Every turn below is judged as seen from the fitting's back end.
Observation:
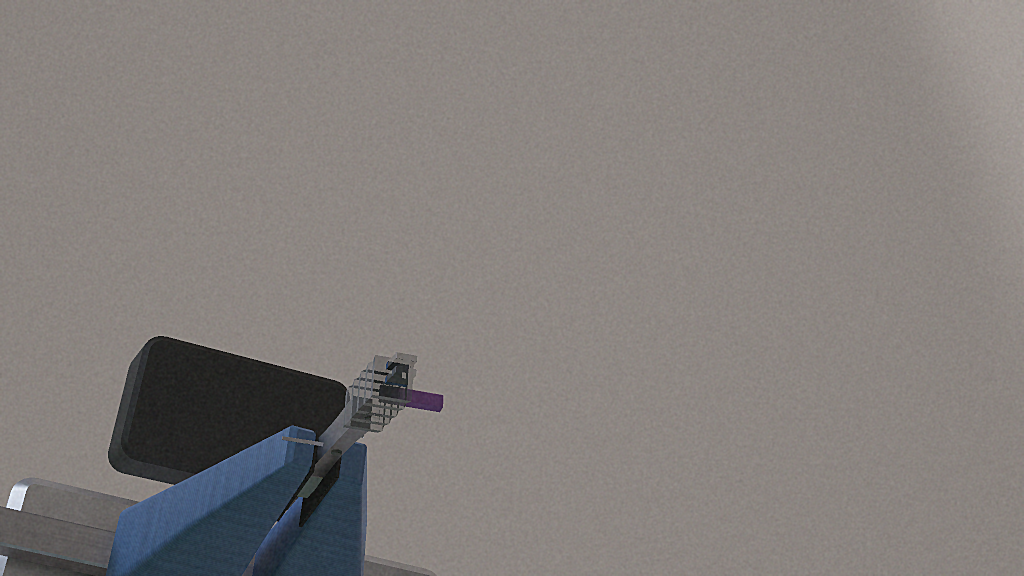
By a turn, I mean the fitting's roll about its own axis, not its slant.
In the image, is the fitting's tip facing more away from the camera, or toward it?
Toward
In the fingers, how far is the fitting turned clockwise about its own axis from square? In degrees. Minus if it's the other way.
5
